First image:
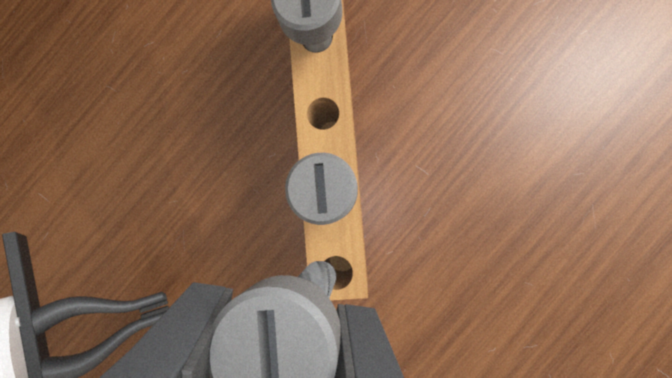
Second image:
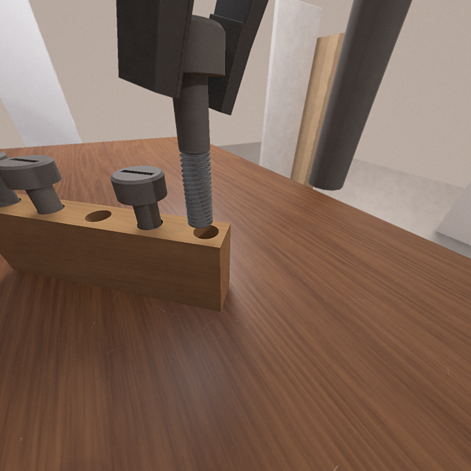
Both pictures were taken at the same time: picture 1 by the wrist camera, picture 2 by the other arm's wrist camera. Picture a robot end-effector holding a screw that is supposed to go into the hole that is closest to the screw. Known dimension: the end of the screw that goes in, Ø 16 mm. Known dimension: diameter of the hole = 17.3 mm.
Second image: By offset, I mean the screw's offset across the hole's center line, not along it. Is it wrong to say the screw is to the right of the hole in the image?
Yes

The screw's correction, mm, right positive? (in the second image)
3.2 mm

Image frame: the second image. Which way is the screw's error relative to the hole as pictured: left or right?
Left

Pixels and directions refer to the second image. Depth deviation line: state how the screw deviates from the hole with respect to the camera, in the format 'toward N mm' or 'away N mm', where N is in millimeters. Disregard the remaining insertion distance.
toward 6.1 mm
